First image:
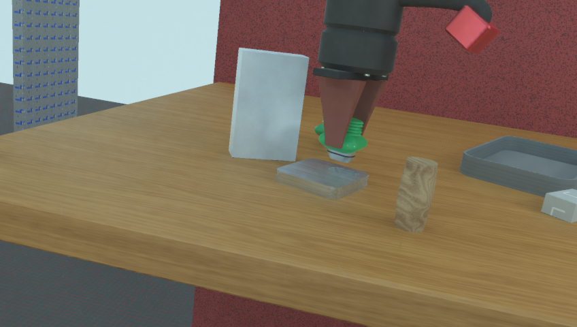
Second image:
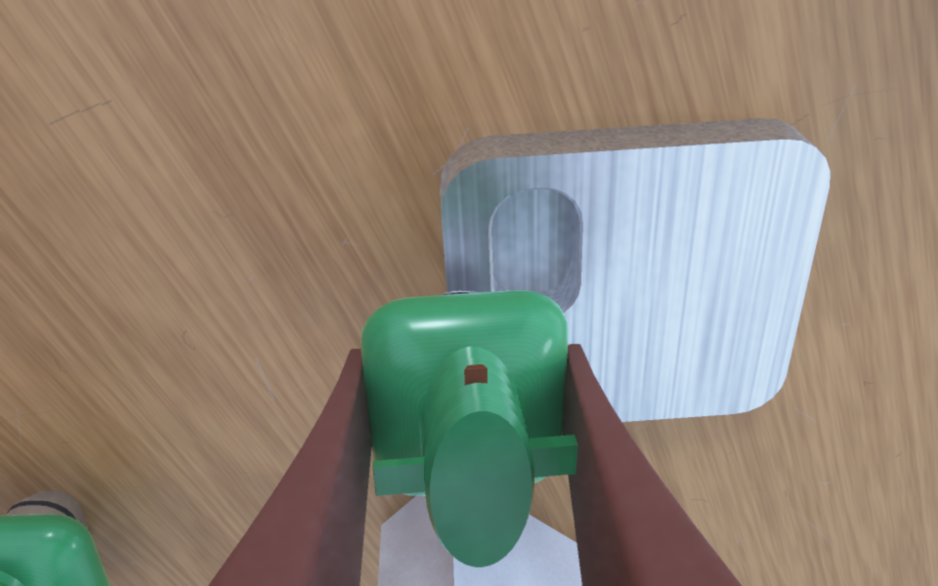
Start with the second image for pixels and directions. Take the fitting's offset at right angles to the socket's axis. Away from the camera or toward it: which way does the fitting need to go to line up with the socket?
toward
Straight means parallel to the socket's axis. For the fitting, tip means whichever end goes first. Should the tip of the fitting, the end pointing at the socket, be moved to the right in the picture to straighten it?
Yes
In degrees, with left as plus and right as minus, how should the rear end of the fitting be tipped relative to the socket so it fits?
+3°
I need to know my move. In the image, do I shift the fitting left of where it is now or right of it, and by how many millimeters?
Right of it, 16.0 mm
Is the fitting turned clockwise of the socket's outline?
Yes.
